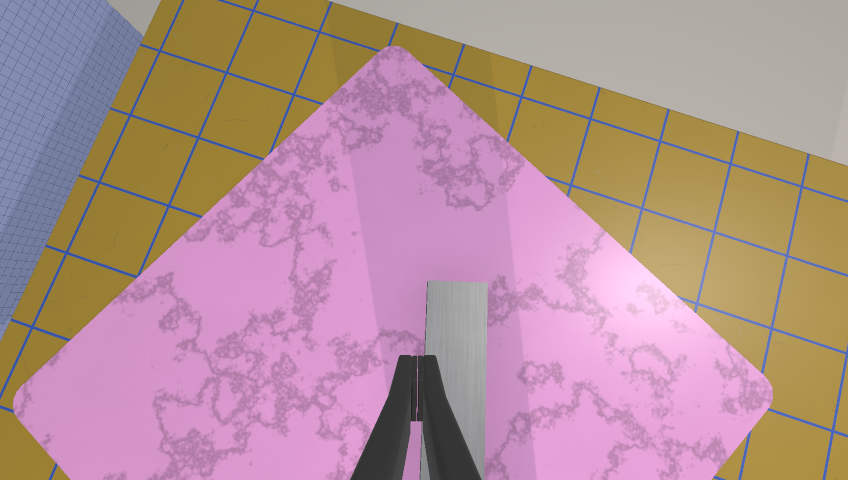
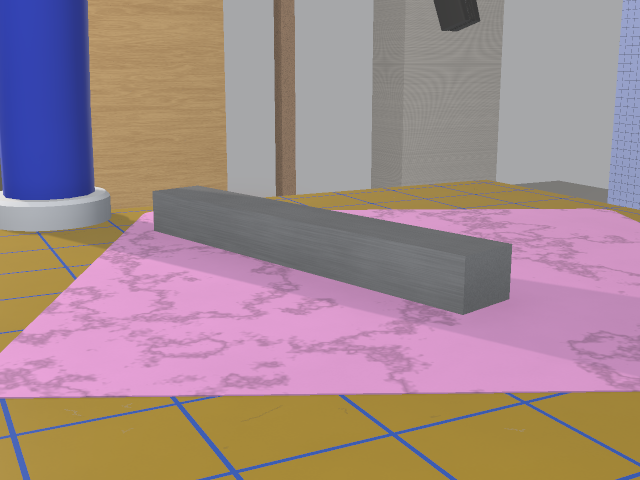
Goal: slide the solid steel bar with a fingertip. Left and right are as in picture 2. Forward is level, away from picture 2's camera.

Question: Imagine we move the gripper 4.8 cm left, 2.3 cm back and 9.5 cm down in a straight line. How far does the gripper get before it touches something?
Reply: All the way
